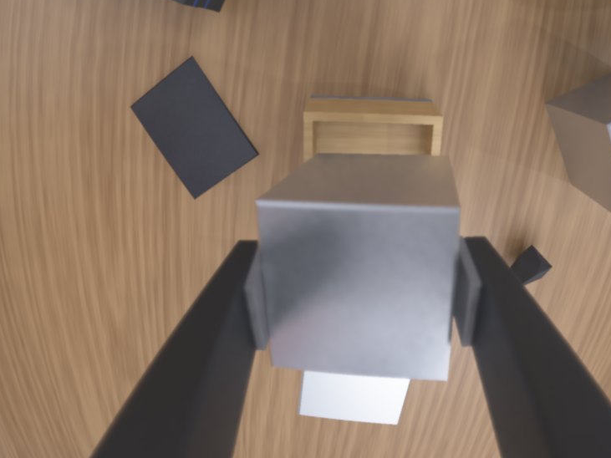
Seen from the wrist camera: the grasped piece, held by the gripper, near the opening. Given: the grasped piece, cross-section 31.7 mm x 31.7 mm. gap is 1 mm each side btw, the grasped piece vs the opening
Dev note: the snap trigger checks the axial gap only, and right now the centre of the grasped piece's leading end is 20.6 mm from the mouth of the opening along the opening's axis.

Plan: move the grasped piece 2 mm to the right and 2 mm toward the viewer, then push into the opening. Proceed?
Not yet. That move goes the wrong way. Tilt the grasped piece's back end 8° to the right and 9° away from the viewer, pivoting on its leading end. Turn it 3° clockwise, as seen from its back end. Move the grasped piece 2 mm to the left and 2 mm toward the viewer. Then push it straight in.

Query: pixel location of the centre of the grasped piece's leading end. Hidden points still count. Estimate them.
(382,216)

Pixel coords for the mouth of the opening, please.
(371,179)

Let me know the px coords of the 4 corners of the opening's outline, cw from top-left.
(312,120), (433,124), (423,231), (313,229)

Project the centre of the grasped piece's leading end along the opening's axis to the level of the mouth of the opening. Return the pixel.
(378,184)

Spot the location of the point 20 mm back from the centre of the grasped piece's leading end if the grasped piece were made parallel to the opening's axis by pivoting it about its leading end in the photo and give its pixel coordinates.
(387,258)

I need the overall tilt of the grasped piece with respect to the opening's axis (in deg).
12
